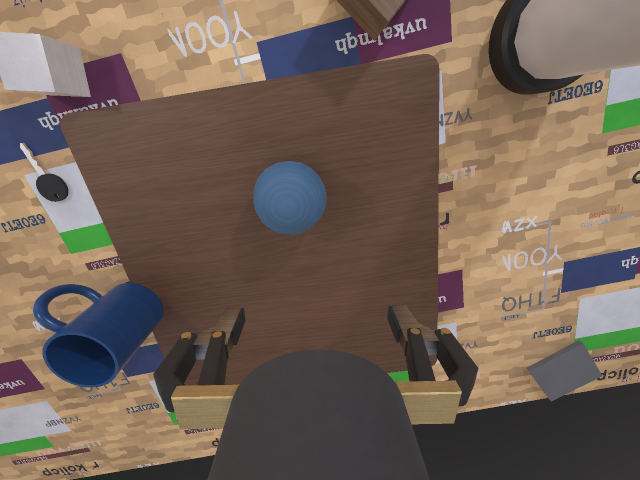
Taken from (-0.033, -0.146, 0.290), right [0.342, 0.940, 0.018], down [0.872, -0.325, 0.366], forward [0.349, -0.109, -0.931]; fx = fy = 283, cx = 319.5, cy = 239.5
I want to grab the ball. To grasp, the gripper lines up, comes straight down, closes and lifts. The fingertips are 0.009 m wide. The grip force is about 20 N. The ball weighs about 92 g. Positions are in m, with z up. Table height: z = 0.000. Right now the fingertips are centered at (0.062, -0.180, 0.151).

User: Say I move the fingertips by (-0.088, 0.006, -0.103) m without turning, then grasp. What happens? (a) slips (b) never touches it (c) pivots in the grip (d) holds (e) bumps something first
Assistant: b

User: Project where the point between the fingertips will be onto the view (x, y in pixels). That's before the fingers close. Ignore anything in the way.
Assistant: (284, 150)
